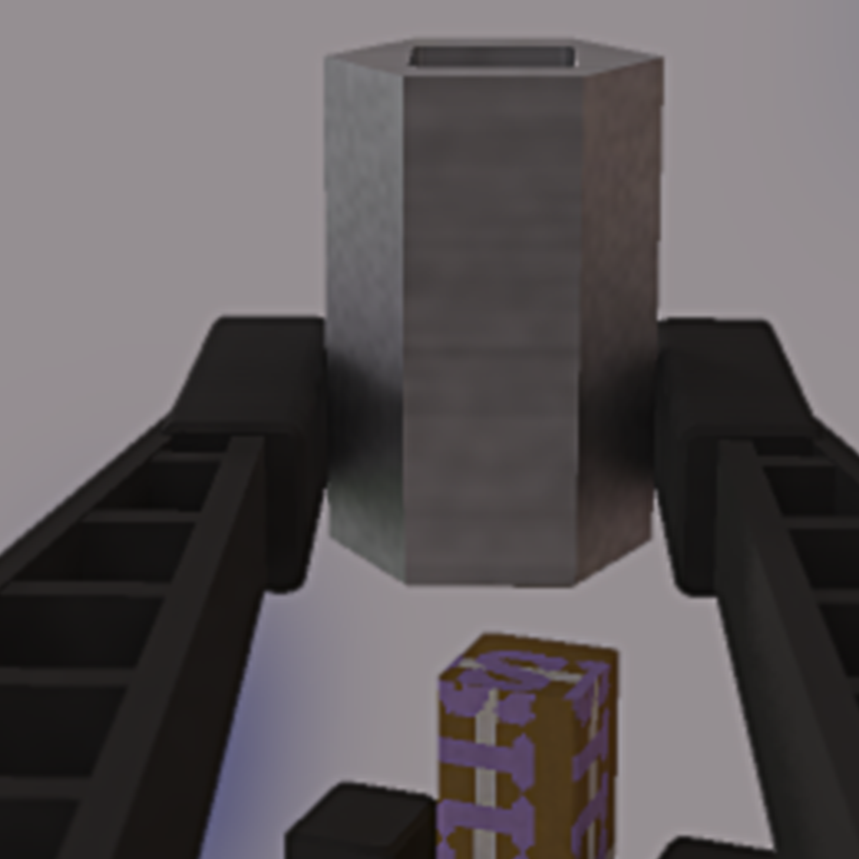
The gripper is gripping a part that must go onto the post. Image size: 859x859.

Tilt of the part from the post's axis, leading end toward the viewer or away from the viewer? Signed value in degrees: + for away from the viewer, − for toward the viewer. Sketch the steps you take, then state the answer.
If it were straight, the part would be seen about 72° from end-on
It's seen about 72° from end-on
Its tail end leans 72 - 72 = 0°
Final answer: 0
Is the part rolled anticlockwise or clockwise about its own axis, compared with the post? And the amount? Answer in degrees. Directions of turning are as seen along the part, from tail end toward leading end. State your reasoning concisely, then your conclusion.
Across its leading end, its midline runs from (338, 540) to (642, 543)
Matched to the post, that would run from (350, 524) to (636, 559)
So it's rolled about 20° anticlockwise
Final answer: anticlockwise, 20°
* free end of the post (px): (529, 664)
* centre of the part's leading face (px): (489, 541)
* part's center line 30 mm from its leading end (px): (493, 65)
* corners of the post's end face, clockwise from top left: (433, 679), (485, 630), (622, 649), (577, 700)
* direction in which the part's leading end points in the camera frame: [0.00, 0.97, 0.26]
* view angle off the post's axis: 69°
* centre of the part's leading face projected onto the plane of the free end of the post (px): (489, 669)
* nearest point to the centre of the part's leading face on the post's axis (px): (531, 537)
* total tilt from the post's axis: 0°
